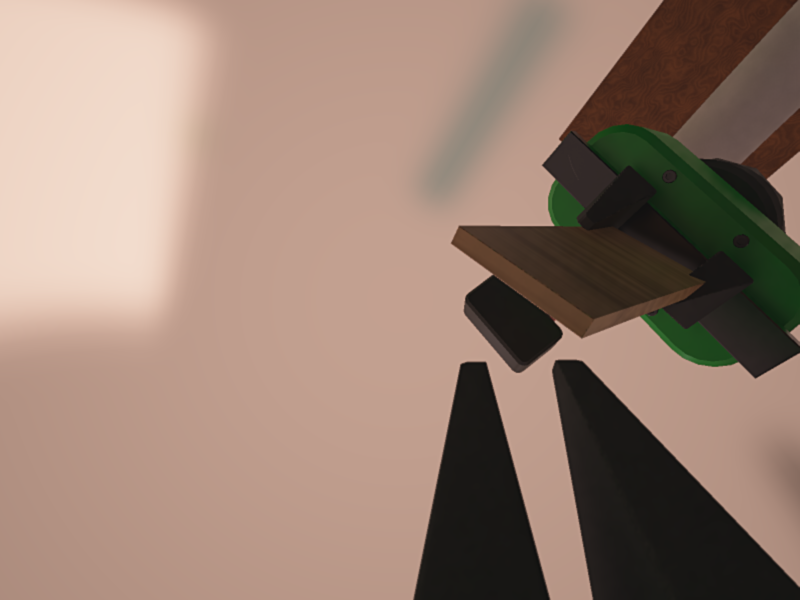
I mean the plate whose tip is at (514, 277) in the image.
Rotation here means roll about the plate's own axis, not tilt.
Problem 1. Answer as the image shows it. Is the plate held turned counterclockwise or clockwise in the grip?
counterclockwise
